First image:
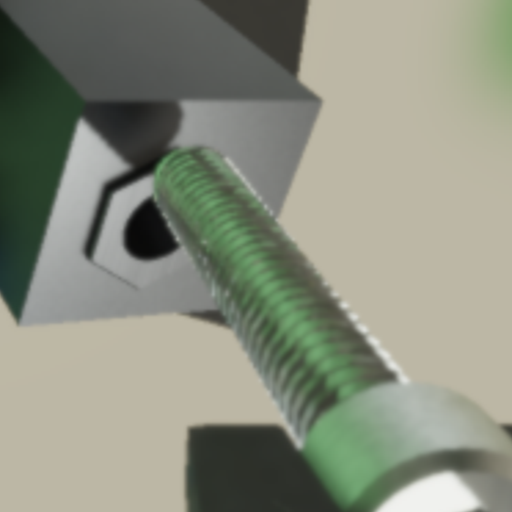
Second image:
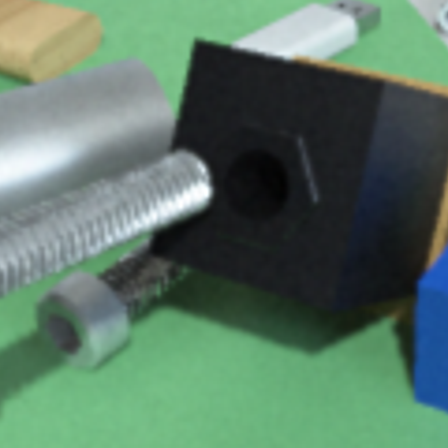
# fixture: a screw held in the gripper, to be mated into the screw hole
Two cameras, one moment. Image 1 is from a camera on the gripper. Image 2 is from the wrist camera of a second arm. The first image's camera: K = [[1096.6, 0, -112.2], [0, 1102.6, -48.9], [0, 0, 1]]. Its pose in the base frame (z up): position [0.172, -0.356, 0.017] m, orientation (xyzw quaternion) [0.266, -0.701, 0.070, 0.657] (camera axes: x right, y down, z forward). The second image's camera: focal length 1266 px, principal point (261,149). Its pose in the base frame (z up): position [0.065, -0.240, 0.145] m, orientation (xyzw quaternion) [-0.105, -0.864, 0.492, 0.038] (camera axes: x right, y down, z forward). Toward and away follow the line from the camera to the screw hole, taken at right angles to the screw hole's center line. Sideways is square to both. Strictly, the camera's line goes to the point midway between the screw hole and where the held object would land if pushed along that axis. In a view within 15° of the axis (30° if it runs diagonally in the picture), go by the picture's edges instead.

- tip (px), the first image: (193,182)
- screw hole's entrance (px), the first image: (161,224)
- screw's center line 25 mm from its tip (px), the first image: (264,285)
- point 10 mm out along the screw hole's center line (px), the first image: (206,277)
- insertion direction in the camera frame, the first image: [-0.32, -0.41, 0.86]
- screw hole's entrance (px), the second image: (256,186)
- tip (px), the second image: (187,180)
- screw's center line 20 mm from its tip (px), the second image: (91,220)
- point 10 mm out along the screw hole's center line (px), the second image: (226,184)
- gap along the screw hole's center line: 4 mm
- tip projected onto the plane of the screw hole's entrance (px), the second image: (201,181)
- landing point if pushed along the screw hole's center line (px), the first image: (173,161)

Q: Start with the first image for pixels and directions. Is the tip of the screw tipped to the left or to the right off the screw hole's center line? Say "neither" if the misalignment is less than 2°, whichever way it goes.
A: right

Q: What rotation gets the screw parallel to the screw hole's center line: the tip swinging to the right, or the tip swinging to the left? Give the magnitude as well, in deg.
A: left, 5°

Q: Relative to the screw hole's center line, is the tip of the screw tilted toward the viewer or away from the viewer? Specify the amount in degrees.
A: away, 23°

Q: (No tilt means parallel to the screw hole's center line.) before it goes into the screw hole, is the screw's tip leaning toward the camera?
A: no

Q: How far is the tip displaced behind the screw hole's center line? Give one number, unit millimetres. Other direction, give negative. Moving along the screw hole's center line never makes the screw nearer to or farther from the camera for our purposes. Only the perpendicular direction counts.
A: -7
